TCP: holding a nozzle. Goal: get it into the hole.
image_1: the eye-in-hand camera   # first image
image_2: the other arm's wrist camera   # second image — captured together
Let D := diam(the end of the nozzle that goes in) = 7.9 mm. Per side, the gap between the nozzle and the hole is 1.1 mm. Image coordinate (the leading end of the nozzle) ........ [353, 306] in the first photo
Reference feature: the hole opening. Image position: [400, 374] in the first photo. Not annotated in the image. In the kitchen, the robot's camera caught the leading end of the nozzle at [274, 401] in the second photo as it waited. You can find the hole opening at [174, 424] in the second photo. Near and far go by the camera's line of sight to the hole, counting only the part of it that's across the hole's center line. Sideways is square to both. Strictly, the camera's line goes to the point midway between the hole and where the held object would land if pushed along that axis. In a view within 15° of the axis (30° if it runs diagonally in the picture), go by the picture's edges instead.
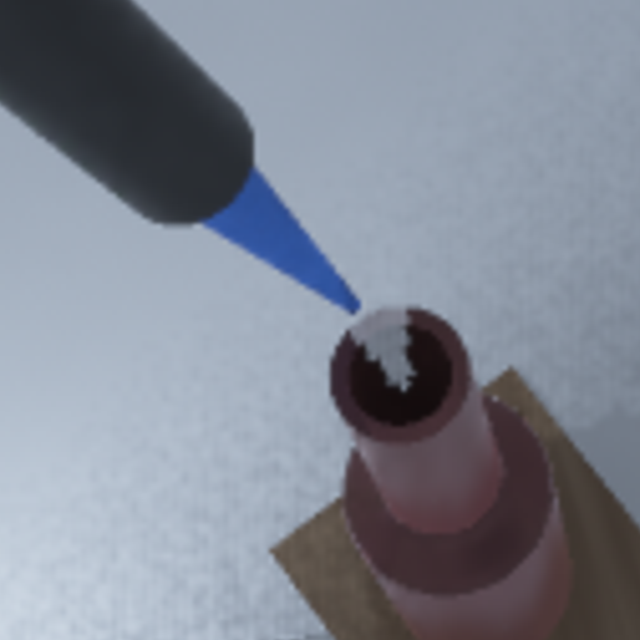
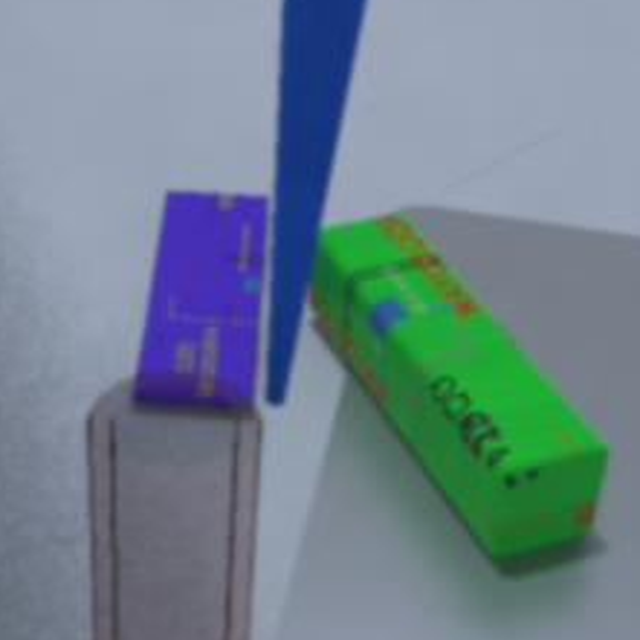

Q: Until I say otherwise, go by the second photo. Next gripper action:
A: Swing the nozzle's top 3° left and 9° to the near side, pivoting on its lower end. Shift the nozzle 7.8 mm left and 1.9 mm to the near side. Then guide it straight in.
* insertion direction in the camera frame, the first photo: [0.00, 0.31, 0.95]
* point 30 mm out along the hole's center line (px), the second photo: [180, 84]
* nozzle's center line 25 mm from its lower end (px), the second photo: [311, 101]
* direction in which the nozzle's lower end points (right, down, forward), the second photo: [-0.09, 0.88, 0.47]
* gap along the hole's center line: 1.2 mm
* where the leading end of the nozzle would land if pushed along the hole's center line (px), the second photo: [274, 413]
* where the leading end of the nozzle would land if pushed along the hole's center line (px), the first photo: [355, 309]

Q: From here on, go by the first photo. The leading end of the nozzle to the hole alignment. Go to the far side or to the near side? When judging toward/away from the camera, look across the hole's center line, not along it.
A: near side

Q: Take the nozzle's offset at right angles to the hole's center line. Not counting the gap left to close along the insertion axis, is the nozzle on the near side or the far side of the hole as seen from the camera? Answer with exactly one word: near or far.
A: far
